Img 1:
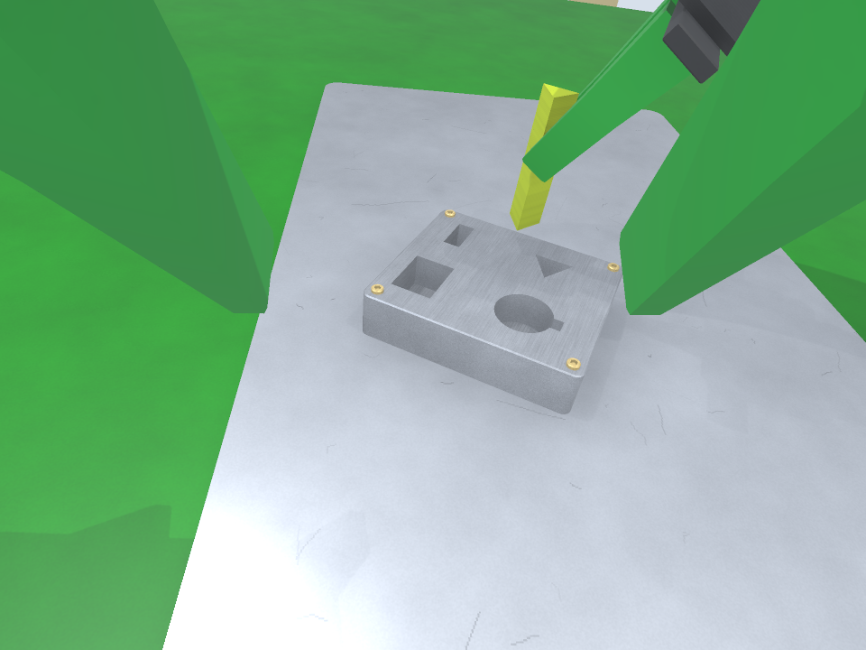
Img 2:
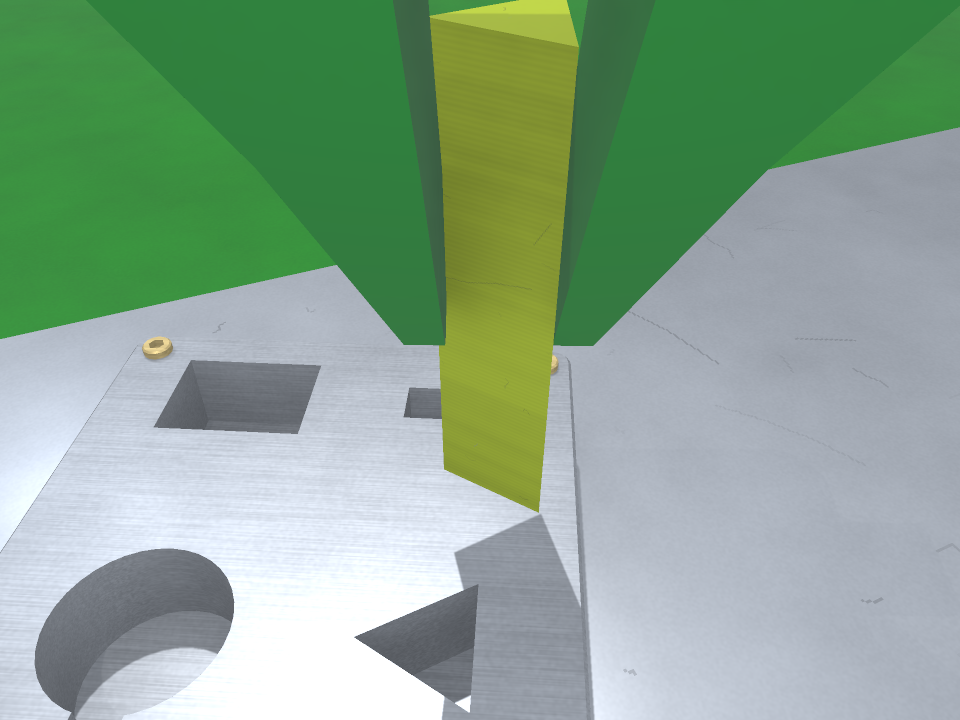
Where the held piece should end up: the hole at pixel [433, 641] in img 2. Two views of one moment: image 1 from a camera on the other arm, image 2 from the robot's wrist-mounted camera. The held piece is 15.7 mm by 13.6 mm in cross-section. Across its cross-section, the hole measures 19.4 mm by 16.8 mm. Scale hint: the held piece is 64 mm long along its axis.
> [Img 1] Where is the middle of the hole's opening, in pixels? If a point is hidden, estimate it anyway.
(550, 266)

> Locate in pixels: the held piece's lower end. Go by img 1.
(521, 222)

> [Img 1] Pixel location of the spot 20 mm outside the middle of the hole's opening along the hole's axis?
(560, 230)

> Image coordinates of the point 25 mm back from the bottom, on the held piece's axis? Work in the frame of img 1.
(534, 176)

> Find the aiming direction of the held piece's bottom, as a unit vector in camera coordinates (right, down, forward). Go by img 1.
[-0.14, 0.74, 0.66]

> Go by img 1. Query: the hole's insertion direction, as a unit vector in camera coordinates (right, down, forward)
[-0.10, 0.75, 0.65]

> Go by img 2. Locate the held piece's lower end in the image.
(505, 469)

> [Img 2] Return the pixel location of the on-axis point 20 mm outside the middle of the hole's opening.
(428, 551)

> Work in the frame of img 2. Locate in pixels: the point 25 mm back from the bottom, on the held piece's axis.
(510, 339)

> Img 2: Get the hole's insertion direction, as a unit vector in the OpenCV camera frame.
[-0.01, 0.78, 0.63]

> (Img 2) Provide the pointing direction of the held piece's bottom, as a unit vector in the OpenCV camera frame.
[0.00, 0.75, 0.66]

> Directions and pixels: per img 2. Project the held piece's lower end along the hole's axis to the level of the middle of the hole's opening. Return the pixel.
(503, 525)

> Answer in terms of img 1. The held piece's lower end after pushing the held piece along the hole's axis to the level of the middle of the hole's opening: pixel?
(516, 244)

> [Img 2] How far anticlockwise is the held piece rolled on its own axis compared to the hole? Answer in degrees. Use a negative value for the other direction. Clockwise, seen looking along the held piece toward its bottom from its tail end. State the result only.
3

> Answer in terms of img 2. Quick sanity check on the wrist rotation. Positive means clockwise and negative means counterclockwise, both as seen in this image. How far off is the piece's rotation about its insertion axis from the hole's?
-3°

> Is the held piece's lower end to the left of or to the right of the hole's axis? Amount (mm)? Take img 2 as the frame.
10.2 mm right

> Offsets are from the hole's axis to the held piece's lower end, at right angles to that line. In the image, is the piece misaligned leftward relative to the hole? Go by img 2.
No

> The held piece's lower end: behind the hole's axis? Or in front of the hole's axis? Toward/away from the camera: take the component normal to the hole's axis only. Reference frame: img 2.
behind

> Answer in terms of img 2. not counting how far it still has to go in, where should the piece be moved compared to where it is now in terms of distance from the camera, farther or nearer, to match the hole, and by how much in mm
nearer, 20.1 mm

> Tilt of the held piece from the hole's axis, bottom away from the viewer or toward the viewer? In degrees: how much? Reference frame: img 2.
2° away

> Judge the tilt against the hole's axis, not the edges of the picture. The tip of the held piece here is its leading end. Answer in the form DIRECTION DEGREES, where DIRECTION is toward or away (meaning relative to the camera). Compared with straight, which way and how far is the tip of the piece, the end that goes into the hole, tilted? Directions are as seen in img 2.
away 2
